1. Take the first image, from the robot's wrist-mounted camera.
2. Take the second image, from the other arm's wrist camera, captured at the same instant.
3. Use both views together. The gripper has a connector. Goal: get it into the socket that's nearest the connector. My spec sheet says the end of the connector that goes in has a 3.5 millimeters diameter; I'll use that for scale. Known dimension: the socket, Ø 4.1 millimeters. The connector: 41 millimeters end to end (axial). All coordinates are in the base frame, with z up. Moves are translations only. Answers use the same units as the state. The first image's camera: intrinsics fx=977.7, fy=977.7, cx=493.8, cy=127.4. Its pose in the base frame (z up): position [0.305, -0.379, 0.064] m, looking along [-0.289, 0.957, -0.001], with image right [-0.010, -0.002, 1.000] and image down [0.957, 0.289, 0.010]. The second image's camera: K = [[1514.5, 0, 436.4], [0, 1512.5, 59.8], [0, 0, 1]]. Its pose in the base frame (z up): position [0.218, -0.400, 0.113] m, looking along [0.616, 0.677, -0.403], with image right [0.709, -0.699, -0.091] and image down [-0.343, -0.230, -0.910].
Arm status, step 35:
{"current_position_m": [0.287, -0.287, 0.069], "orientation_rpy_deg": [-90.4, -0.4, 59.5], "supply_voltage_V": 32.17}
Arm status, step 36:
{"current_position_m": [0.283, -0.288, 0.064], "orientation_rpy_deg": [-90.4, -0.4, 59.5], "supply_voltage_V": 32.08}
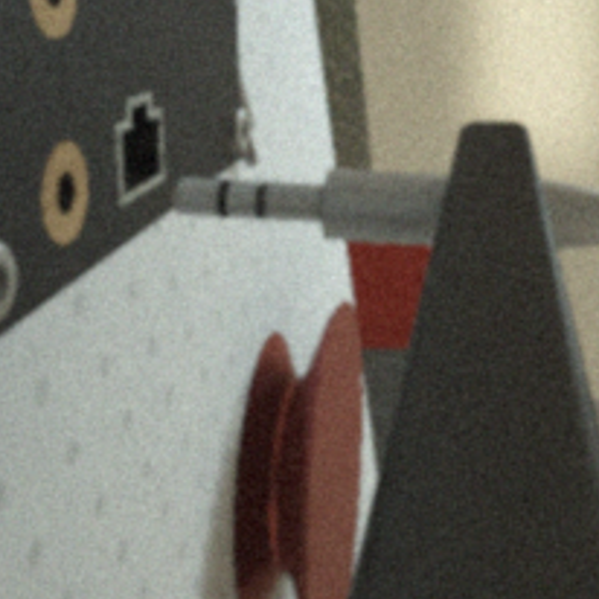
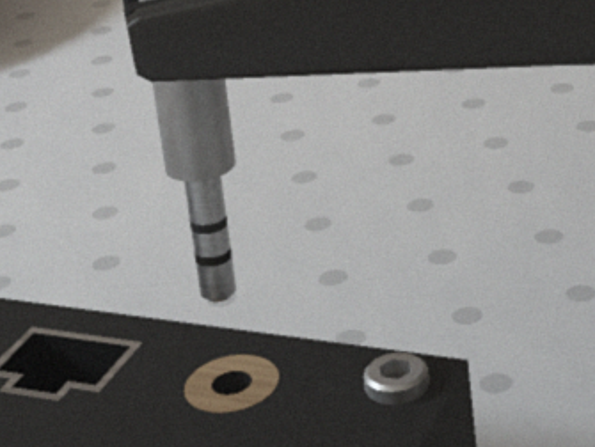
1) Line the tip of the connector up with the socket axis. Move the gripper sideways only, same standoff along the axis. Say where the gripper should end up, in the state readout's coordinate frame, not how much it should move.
[0.283, -0.288, 0.064]

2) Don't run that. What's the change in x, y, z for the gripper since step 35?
[-0.004, -0.001, -0.005]

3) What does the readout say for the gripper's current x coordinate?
0.283
